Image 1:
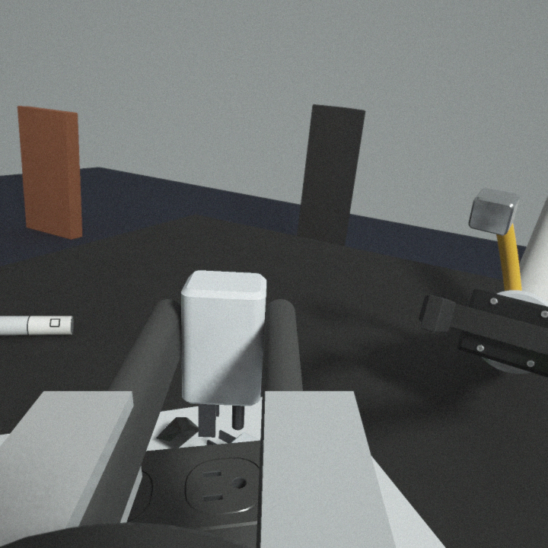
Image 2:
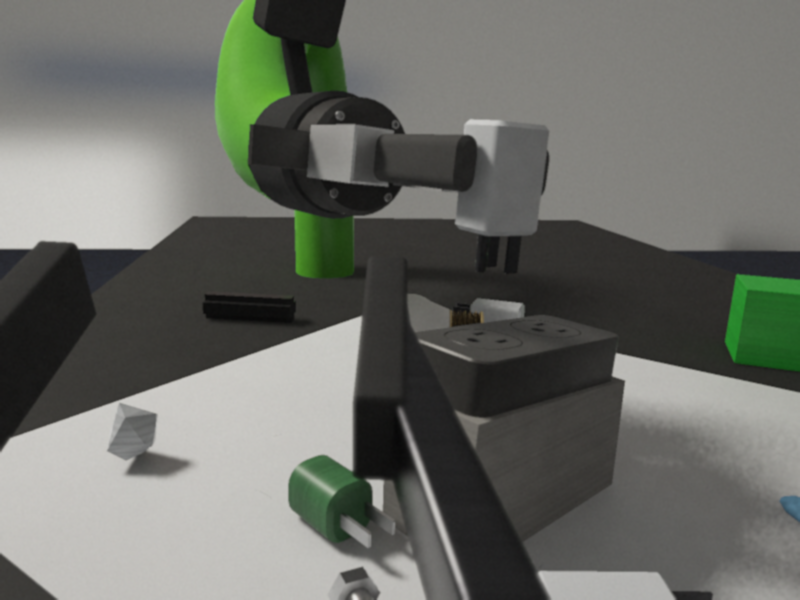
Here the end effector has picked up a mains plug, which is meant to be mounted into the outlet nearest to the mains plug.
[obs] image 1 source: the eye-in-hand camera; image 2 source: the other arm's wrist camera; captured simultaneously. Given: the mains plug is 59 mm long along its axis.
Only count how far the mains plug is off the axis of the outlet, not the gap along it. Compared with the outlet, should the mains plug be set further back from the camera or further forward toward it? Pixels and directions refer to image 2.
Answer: Further forward

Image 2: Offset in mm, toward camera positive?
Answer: -0.7 mm

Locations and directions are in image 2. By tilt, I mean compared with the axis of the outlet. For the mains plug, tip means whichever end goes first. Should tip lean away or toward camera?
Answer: toward
